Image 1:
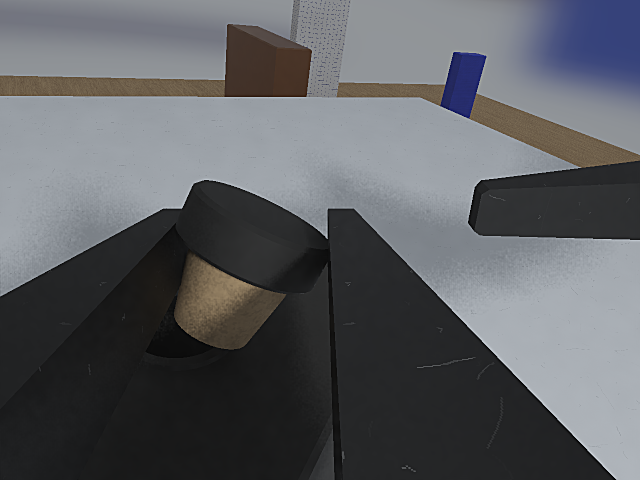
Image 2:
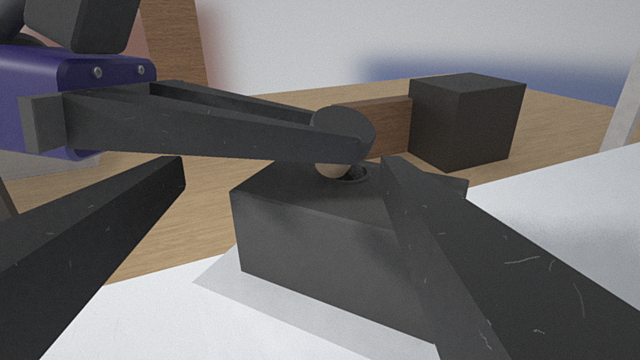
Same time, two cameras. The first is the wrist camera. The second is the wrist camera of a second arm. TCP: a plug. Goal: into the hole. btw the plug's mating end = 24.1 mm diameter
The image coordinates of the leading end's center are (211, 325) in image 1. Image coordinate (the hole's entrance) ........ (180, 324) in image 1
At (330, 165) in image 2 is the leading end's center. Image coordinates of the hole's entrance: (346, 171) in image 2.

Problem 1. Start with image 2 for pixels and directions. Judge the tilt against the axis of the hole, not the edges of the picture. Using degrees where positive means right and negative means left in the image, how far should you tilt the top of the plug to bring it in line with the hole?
-14°

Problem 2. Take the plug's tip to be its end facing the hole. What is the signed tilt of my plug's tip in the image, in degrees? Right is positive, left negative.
-14°

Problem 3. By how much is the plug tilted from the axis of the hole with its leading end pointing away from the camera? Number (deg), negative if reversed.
21

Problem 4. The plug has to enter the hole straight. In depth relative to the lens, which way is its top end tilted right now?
Toward the lens

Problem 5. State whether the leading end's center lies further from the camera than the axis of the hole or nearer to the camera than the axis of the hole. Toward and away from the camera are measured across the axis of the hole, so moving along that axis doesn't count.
nearer

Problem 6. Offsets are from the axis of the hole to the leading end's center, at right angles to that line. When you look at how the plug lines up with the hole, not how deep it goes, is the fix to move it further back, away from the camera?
Yes

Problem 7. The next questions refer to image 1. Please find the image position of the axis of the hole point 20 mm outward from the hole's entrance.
(179, 257)

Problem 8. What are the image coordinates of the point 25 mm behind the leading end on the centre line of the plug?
(257, 232)

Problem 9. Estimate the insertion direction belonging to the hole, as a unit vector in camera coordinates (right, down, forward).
[-0.13, 0.87, 0.48]

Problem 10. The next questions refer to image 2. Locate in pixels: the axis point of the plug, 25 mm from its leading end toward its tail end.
(342, 132)

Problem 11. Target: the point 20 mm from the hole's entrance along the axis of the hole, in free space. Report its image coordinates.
(346, 139)

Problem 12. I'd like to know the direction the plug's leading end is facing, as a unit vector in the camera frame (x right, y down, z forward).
[-0.21, 0.65, 0.73]

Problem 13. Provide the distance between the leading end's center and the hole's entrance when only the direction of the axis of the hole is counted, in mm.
7.6 mm

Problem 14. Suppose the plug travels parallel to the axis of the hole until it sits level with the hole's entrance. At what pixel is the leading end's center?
(330, 177)

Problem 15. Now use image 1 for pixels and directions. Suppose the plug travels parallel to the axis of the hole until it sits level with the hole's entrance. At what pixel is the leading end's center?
(210, 350)
